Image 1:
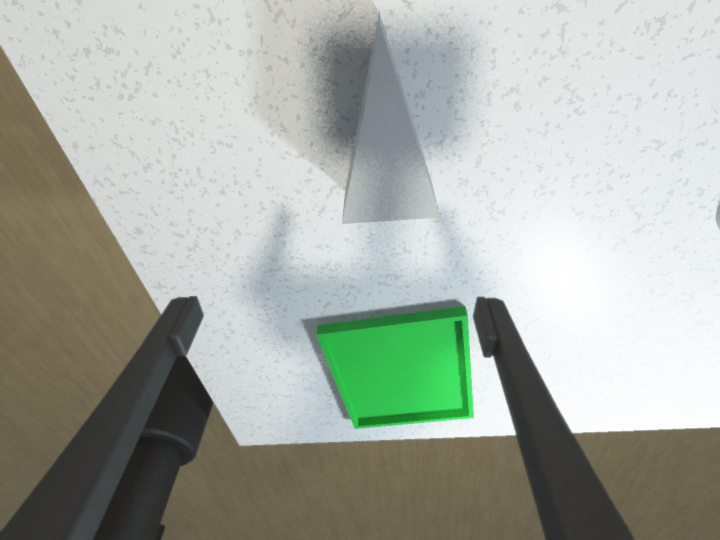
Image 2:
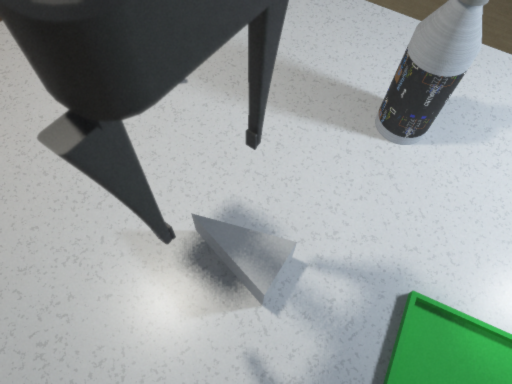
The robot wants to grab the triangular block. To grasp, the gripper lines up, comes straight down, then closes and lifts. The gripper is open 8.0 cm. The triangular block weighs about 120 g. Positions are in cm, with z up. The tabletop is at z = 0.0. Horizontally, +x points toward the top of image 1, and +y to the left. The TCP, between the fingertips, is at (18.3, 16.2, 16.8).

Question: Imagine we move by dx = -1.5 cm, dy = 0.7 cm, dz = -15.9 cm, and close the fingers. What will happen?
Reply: A finger hits the triangular block on the way in.

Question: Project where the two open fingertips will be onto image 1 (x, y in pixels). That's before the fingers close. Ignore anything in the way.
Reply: (278, 142) and (408, 141)

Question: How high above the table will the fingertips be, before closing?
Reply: 0.9 cm

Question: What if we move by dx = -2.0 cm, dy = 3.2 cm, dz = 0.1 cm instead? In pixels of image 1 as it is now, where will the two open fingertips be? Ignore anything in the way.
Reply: (117, 350) and (363, 352)

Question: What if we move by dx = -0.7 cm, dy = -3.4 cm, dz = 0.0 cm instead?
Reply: (318, 323) and (584, 324)

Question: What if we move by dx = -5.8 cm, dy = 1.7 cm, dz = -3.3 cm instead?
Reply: (217, 345) and (397, 346)

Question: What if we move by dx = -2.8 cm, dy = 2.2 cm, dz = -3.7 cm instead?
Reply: (193, 289) and (389, 290)

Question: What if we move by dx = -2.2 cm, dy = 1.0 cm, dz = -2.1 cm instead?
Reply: (206, 306) and (423, 307)

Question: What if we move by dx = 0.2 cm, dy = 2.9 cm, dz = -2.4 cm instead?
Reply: (139, 248) and (375, 248)

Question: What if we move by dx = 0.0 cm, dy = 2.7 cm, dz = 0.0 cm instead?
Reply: (110, 303) and (380, 304)

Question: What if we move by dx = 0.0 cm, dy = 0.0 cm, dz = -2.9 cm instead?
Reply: (227, 248) and (458, 247)
